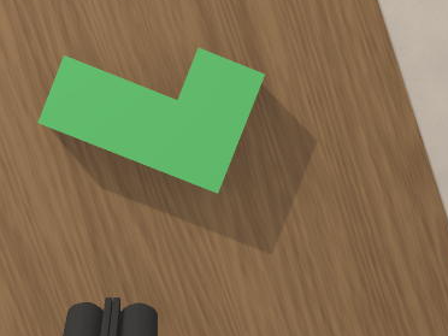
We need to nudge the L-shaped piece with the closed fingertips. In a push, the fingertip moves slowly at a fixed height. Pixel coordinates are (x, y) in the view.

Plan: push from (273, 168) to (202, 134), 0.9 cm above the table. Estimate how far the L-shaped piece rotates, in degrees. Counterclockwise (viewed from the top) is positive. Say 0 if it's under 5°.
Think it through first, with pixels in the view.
In the view, it goes mostly left.
The center of mass is at (159, 117).
The push's line passes through the center of mass.
Pushing left, through the center of mass, slides it with almost no turn.
Answer: 0
